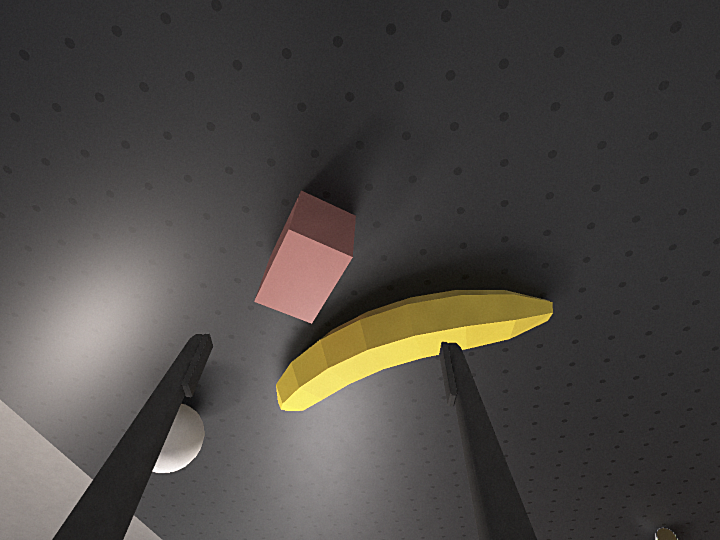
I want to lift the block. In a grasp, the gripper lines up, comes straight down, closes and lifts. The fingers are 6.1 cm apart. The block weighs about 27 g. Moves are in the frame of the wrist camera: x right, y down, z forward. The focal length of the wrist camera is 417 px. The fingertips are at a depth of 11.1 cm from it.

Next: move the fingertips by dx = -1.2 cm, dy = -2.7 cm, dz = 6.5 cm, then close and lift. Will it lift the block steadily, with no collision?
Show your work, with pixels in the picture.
Open fingertips: [238, 250] and [382, 255]
Their height above the table: 1.2 cm
Way in: clear.
The fingers overlap it by 1.9 cm from their tips.
Width at the pads: 2.9 cm
Once gripped, the pads press on it about 25° from head-on.
Weight: about 27 g
Center of mass: [306, 257], 0.0 cm horizontally from the middle of where it's gripped
The pads can hold that.
Answer: Yes
